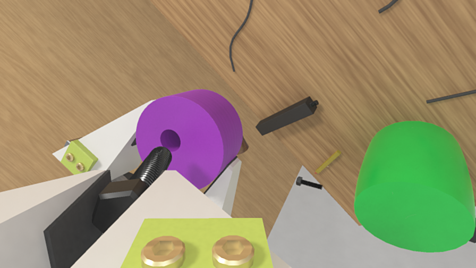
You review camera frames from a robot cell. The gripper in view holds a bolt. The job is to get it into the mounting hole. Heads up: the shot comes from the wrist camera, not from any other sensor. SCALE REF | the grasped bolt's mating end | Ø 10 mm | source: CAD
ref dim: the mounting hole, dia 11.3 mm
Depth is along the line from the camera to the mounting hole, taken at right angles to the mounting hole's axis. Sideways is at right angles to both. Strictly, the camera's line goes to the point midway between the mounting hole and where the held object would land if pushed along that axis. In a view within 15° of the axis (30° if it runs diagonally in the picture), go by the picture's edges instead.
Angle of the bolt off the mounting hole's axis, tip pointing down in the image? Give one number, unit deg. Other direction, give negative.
-11
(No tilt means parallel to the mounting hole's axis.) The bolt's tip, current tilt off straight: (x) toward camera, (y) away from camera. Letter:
y
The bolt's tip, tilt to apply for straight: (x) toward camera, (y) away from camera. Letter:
x
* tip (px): (161, 156)
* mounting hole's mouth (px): (170, 140)
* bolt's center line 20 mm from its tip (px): (149, 175)
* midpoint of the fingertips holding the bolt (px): (138, 192)
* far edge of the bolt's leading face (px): (152, 161)
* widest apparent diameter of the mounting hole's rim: 23 px
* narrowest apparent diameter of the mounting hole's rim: 19 px
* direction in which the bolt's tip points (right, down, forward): [-0.05, -0.28, 0.96]
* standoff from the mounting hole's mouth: 11 mm
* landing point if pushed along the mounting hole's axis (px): (174, 148)
